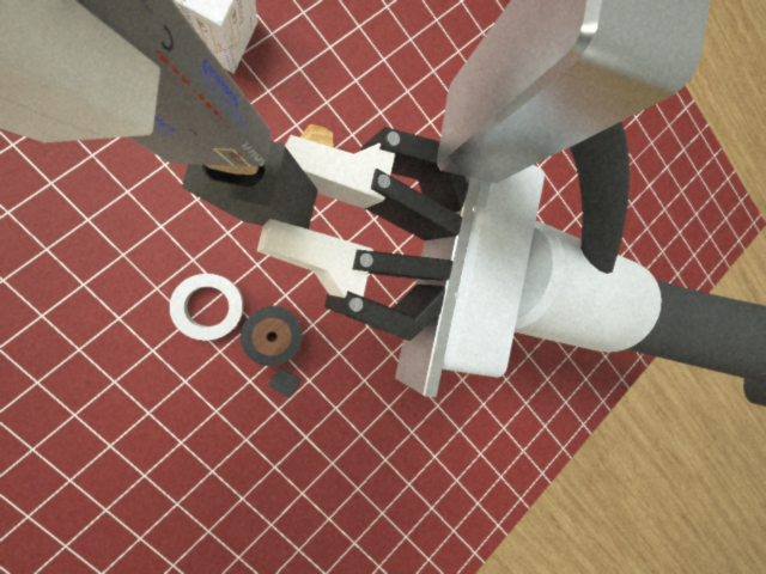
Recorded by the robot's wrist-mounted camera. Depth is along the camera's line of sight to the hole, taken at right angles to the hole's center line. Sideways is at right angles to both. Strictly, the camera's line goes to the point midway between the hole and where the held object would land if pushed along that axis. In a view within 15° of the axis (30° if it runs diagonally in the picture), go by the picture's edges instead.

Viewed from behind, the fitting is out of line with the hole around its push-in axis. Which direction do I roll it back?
Clockwise
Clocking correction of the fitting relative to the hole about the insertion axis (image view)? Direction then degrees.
CW 8.5 deg
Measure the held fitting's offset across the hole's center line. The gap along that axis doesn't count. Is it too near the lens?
Yes
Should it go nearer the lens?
No
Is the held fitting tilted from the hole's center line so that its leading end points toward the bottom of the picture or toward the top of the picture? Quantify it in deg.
0.0°
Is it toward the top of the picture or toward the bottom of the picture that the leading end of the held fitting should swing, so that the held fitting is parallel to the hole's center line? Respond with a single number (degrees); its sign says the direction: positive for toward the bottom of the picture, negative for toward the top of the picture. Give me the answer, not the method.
0.0
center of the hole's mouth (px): [233, 166]
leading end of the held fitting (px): [244, 167]
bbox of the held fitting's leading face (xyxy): [230, 161, 257, 174]
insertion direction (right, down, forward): [0.08, 0.08, 0.99]
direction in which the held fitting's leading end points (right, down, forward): [0.08, 0.08, 0.99]
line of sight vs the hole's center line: 34.6°
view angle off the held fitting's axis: 33.4°
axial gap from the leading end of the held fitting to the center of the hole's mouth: 0.6 mm
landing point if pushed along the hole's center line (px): [245, 168]
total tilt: 0.0°
